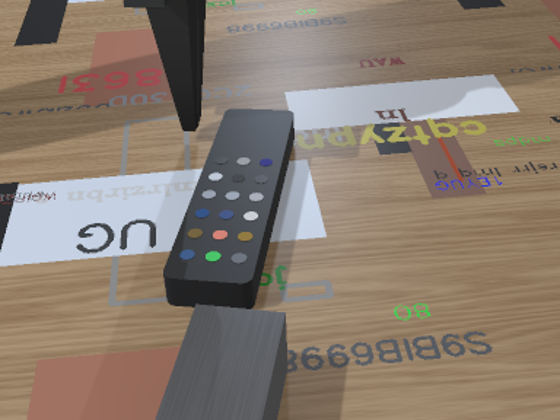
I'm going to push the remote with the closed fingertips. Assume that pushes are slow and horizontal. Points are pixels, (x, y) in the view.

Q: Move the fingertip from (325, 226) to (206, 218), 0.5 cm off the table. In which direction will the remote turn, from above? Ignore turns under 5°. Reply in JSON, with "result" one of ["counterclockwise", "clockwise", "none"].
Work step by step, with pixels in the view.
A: In the view, it goes mostly left.
The center of mass is at (237, 195). Projected to the push's height, it's at (238, 200).
The push's line passes below the center of mass.
Pushing left, below the center of mass, turns it clockwise.
Answer: {"result": "clockwise"}
